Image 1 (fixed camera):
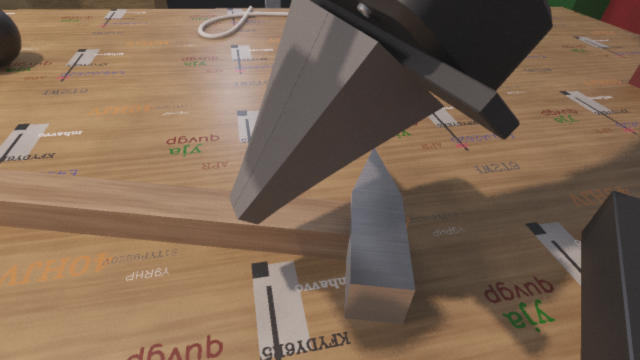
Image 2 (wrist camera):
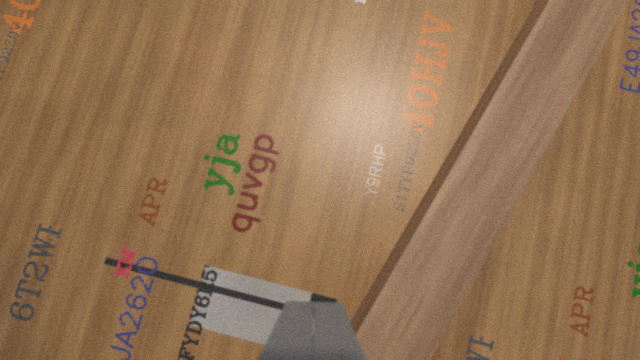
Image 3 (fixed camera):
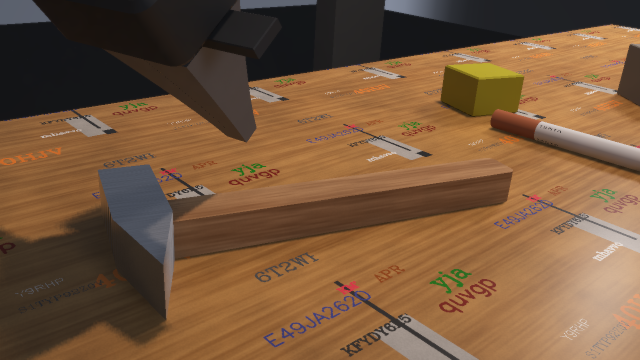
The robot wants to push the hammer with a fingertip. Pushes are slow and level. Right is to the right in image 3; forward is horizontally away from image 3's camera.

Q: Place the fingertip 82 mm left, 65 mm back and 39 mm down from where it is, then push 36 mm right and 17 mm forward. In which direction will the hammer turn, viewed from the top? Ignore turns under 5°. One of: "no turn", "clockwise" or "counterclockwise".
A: no turn

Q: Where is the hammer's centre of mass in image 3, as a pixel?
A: (167, 221)
